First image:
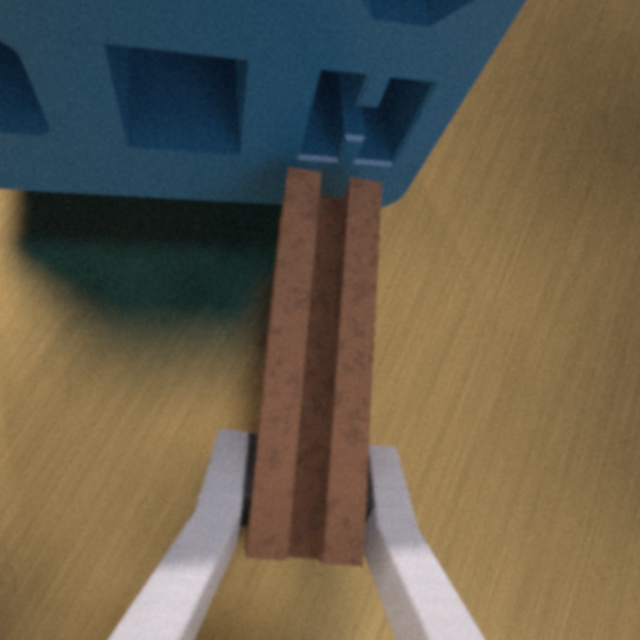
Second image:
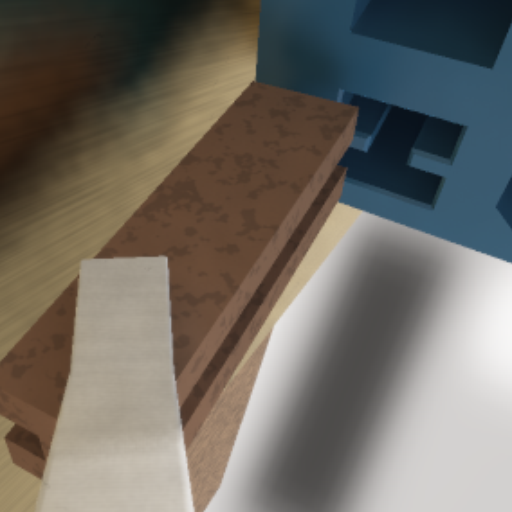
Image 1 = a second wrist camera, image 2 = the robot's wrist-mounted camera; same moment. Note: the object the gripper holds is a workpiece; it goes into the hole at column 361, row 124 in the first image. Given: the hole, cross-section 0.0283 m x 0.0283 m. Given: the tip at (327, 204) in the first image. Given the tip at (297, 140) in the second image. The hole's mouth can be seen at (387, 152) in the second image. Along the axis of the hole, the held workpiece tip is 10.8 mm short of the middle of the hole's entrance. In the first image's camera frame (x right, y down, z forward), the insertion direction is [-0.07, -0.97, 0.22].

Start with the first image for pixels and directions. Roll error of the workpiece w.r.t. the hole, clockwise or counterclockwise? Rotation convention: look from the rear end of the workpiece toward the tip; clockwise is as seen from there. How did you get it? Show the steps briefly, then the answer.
Across its tip, its midline runs from (283, 197) to (369, 211)
Matched to the hole, that would run from (284, 195) to (369, 212)
So it's rolled about 3° counterclockwise
=> Counterclockwise
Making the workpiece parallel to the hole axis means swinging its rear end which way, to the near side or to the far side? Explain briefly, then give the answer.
If it were straight, the workpiece would be seen about 56° from end-on
It's seen about 54° from end-on
Its rear end leans 56 - 54 = 2° to the near side, so its tip points to the far side
=> Far side
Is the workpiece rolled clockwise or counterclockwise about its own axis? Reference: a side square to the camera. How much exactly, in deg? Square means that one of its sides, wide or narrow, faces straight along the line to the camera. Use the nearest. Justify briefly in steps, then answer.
Across its tip, its midline runs from (283, 197) to (369, 211)
Square to the camera, that would run from (283, 200) to (370, 207)
So it's rolled about 7° clockwise
=> 7° clockwise
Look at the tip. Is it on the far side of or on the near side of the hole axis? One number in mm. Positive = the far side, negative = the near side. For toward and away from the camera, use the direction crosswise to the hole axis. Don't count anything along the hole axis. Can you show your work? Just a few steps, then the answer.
The first image: tip at (327, 204), hole at (361, 124)
The second image: tip at (297, 140), hole at (387, 152)
Let g be the gap along the axis, d the offset away from the first image's camera, and s the offset to the right in the first image
s ≈ -11.7 mm
In the first image it looks 18.9 mm out along the axis: 0.75 g + 0.66 d + 0.03 s = 18.9
In the second image it looks -20.5 mm across the axis (right is positive): -0.89 d + 0.45 s = -20.5
Solving: g = 10.6 mm, d = 17.1 mm
=> +17.1
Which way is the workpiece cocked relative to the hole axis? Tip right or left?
Right
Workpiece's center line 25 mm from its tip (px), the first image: (320, 280)
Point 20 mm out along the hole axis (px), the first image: (368, 190)
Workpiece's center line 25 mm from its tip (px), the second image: (255, 196)
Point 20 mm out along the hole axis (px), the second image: (359, 206)
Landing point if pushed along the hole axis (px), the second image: (314, 113)
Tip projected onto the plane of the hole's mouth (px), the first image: (324, 172)
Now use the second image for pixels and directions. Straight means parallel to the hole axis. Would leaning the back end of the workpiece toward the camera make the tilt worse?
Yes
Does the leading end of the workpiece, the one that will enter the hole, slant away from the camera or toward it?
away
